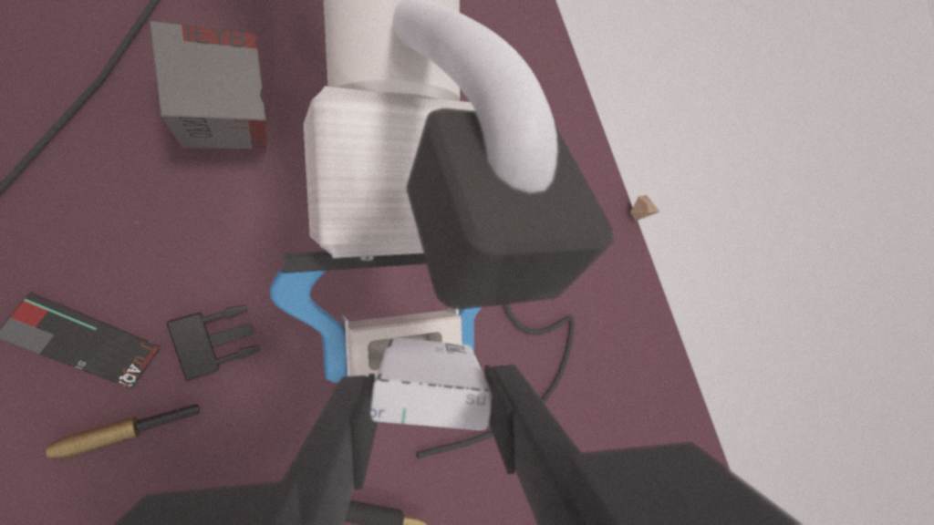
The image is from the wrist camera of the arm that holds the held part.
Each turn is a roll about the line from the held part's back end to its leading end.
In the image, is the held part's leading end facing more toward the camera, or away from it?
away

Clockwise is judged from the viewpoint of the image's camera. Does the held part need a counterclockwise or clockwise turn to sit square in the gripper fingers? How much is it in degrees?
10° counterclockwise

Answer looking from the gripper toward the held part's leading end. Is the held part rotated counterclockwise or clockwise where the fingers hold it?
clockwise

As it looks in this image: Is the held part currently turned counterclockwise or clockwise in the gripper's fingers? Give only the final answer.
clockwise
